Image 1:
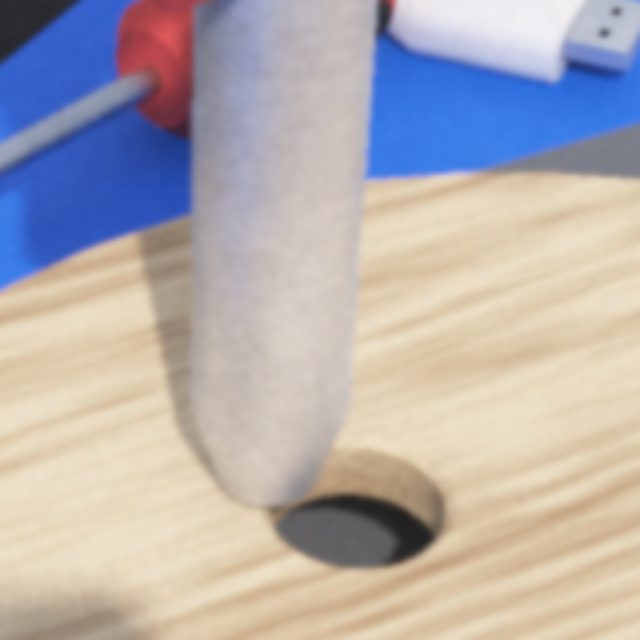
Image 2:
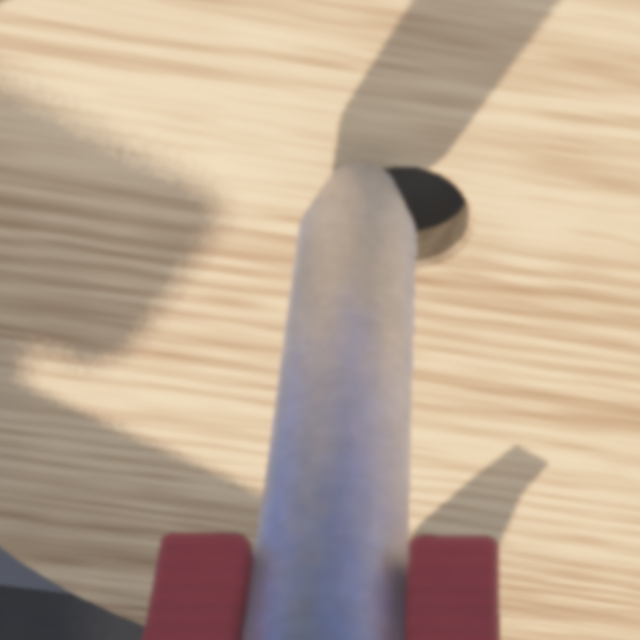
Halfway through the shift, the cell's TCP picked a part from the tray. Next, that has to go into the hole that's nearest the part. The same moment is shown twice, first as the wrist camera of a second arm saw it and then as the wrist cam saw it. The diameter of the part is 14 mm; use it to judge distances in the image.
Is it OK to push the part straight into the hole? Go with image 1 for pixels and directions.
Not yet. Swing the part's tail end 2.2° to the near side, pivoting on its tip. Move the part 8 mm right and 1 mm to the near side. Then slide it straight in.
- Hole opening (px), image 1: x=357, y=500
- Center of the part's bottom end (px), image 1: x=267, y=474
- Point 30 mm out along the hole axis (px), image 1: x=379, y=231
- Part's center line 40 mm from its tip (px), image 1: x=281, y=86
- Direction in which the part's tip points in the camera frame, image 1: [0.01, 0.75, 0.66]
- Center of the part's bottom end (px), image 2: x=360, y=191
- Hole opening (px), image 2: x=406, y=218
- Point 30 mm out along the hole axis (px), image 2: x=395, y=401
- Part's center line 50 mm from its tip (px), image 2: x=334, y=525
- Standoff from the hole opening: 2 mm
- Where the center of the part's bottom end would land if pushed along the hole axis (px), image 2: x=361, y=181
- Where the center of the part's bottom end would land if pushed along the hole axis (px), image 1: x=267, y=488
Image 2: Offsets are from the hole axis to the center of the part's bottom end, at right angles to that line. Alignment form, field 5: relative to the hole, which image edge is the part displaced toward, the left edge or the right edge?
Left edge
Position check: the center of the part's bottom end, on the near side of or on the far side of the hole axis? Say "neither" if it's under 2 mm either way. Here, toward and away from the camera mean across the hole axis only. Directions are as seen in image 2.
Near side
